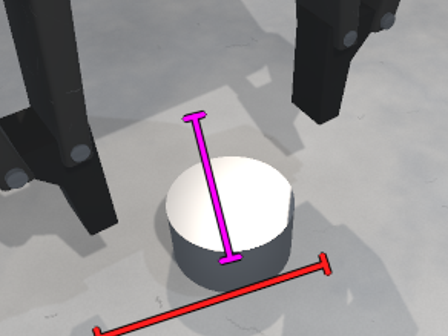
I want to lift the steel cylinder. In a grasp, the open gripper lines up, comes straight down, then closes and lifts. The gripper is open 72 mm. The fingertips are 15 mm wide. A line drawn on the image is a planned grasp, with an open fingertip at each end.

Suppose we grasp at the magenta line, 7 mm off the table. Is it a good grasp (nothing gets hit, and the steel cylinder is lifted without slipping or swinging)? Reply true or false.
false
